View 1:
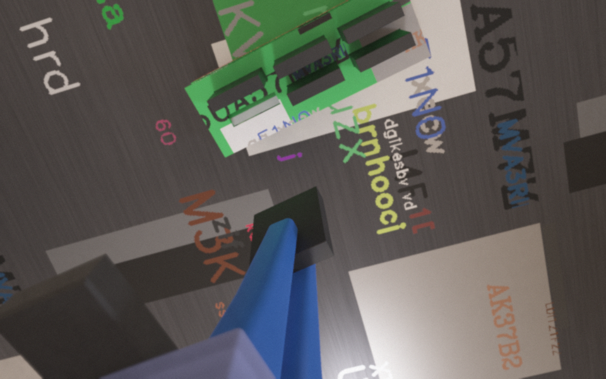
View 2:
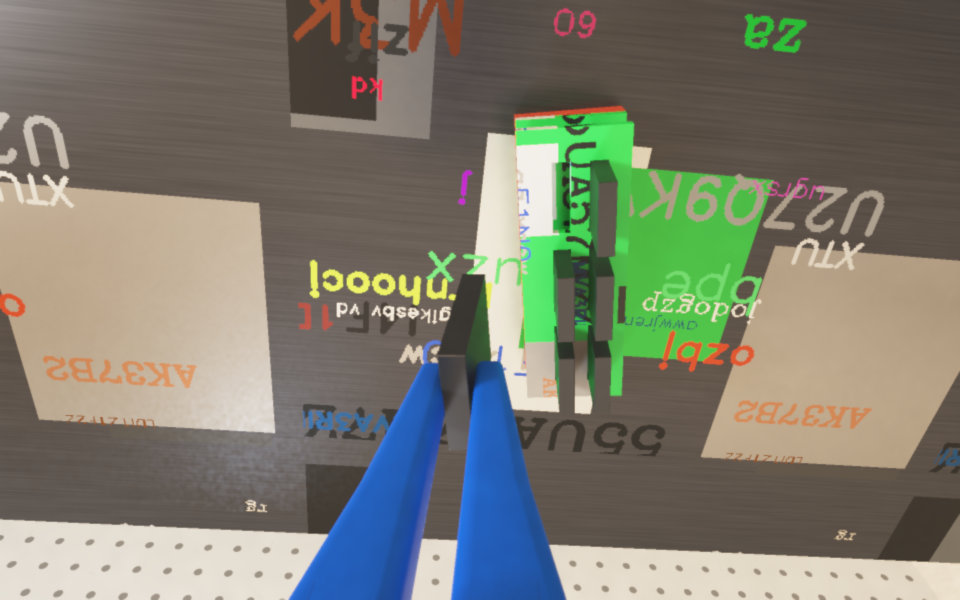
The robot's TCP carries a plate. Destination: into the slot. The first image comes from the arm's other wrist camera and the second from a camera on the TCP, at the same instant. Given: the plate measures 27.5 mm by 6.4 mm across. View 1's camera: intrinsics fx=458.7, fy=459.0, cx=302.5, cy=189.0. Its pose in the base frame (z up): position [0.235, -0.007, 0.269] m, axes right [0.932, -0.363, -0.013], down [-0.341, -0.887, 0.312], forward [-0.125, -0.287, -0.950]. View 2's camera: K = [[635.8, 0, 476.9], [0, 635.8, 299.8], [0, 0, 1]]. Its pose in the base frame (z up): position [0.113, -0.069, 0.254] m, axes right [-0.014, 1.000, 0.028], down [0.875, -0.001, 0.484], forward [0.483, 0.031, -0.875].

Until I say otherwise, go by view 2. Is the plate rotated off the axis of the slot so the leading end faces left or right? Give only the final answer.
right
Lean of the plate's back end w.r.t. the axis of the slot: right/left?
left
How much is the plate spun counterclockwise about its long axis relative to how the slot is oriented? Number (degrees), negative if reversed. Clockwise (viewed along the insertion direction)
0
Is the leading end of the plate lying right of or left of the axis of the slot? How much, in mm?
left, 28.6 mm
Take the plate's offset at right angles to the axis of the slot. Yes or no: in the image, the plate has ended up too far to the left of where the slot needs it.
Yes
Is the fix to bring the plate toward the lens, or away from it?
Toward the lens, 6.7 mm.
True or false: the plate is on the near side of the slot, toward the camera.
False
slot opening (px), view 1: x=253, y=109
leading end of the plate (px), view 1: x=288, y=206
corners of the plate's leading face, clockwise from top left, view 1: x=254, y=214, x=316, y=185, x=323, y=198, x=261, y=226
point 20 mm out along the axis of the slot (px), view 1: x=250, y=118
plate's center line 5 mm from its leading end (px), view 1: x=288, y=212
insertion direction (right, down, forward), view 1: [-0.02, -0.38, 0.93]
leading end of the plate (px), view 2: x=477, y=316
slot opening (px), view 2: x=561, y=198
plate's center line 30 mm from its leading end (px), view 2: x=462, y=379
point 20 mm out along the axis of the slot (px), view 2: x=565, y=218
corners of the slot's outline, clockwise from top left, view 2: x=551, y=162, x=570, y=161, x=570, y=232, x=552, y=233
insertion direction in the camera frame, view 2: [0.05, -0.49, 0.87]
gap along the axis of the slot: 74.0 mm
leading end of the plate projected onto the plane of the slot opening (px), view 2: x=486, y=218
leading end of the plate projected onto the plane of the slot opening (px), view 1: x=289, y=150
